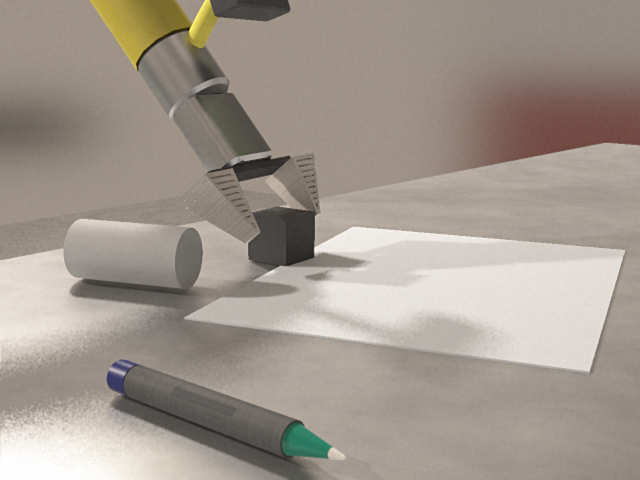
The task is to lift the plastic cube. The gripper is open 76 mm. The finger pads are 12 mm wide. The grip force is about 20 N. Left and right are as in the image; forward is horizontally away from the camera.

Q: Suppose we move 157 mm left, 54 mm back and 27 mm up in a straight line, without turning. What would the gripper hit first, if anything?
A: The plastic cube
